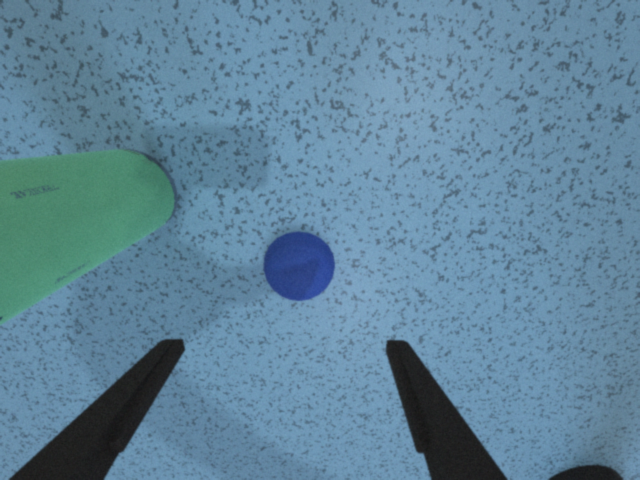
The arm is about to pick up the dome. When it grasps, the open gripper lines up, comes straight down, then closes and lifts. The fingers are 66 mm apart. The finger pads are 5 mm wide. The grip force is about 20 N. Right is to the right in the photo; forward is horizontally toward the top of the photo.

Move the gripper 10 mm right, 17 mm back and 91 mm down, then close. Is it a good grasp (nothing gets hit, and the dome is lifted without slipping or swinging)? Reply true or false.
false
